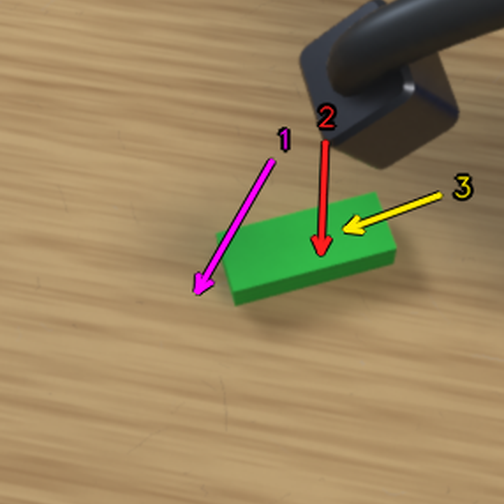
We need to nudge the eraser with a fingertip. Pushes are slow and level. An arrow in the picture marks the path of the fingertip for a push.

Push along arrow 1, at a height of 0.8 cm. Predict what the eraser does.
It slides, and turns counterclockwise by about 35° (seen from above).
